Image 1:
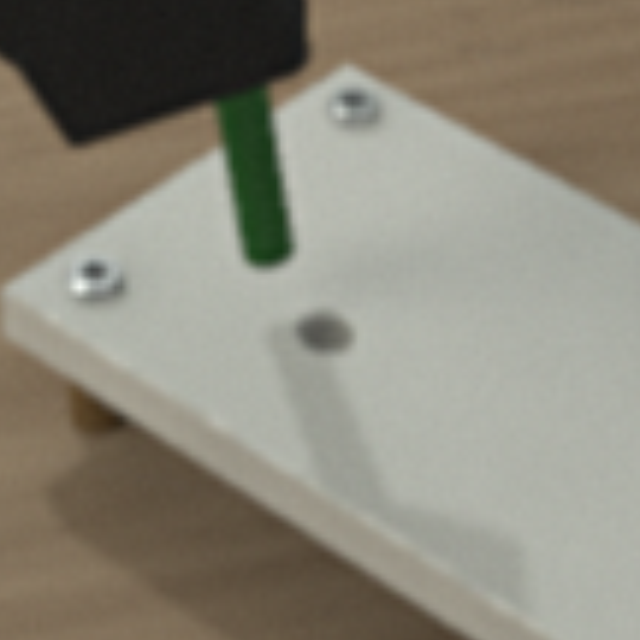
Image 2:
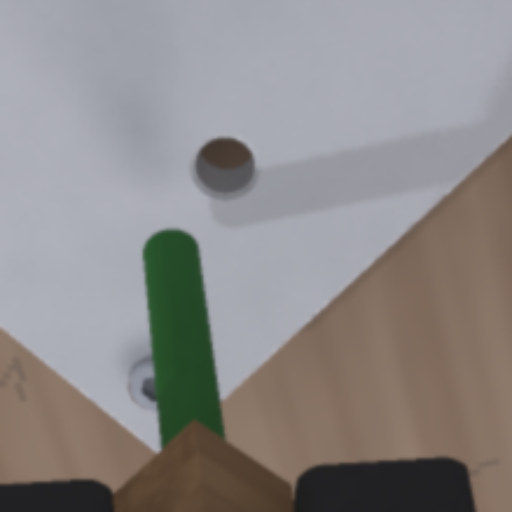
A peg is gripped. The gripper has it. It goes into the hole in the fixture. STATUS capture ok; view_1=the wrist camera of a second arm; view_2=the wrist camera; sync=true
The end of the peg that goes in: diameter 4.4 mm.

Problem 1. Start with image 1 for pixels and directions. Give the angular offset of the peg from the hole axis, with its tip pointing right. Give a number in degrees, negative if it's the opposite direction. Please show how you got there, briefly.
Tip at [268, 249]
10 mm back along its center line: [253, 163]
If it were straight, that would be at [271, 153]
The difference has a component of 17.2 px left
At about 12.6 px/mm, that's 17.2 / 12.6 = 1.4 mm
Its back end leans asin(1.4 / 10) = 8° that way, so its tip points right
Final answer: 8
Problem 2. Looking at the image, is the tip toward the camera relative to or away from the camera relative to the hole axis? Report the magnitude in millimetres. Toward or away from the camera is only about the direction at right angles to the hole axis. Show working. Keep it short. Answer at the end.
Image 1: tip at [268, 249], hole at [328, 331]
Image 2: tip at [171, 252], hole at [225, 167]
Let g be the gap along the axis, d the offset away from image 1's camera, and s the offset to the right in image 1
s ≈ -5.2 mm
In image 1 it looks 6.4 mm out along the axis: 0.75 g + 0.66 d + 0.01 s = 6.4
In image 2 it looks -3.7 mm across the axis (right is positive): -1.0 d - 0.01 s = -3.7
Solving: g = 5.3 mm, d = 3.8 mm
Final answer: Away, 3.8 mm
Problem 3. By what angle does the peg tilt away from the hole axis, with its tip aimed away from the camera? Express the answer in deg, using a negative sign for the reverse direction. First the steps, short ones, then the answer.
If it were straight, the peg would be seen about 50° from end-on
It's seen about 44° from end-on
Its back end leans 50 - 44 = 6° toward the camera, so its tip points away from the camera
Final answer: 6
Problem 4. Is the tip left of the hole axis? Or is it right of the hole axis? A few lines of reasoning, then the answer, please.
Tip at [268, 249], hole at [328, 331]
Gap along the axis ≈ 5.3 mm
Pushed straight in, it lands at [266, 298]
Its miss has a component of 62.7 px left
Scale that way ≈ 12.09 px/mm
Offset = 62.7 / 12.09 = 5.2 mm
Final answer: Left
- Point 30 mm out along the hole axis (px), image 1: [343, 32]
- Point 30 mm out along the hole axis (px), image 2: [212, 345]
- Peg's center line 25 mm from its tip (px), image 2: [195, 458]
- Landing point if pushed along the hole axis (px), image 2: [174, 224]
